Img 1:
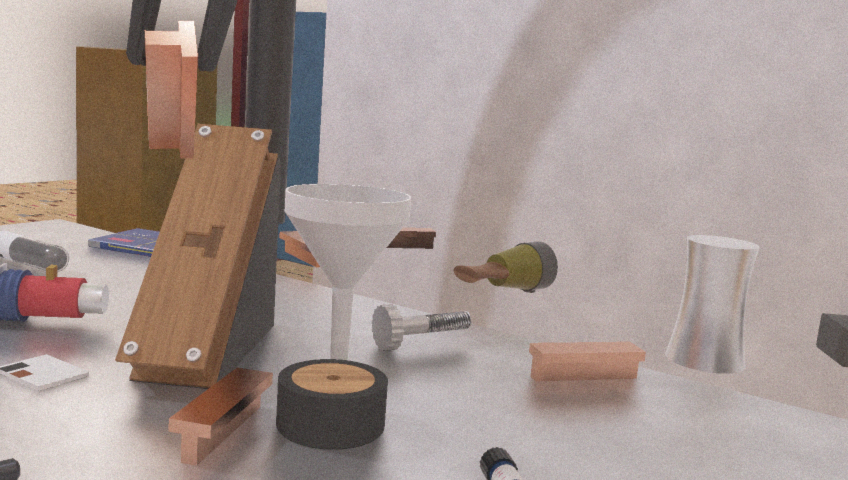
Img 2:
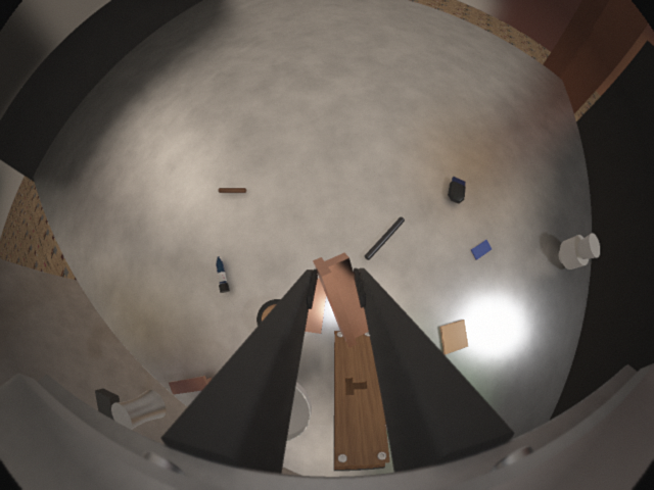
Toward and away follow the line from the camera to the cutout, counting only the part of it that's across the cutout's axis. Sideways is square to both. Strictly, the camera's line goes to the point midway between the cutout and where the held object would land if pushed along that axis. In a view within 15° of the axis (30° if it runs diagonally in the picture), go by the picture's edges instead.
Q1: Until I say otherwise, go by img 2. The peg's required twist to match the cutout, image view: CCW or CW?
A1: CW
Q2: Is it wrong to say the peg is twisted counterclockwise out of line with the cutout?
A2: No
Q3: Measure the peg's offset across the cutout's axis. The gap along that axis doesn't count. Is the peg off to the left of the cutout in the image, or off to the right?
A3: It's off to the left.
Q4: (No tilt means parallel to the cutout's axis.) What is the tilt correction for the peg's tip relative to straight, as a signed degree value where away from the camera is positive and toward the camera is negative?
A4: -4°
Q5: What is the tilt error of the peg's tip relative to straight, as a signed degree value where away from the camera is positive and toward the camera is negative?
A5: +4°
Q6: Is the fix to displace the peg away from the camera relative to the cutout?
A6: Yes
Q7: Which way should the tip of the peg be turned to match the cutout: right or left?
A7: Left
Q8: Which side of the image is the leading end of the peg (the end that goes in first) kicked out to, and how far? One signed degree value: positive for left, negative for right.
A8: -15°
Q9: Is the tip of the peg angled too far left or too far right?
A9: Too far right
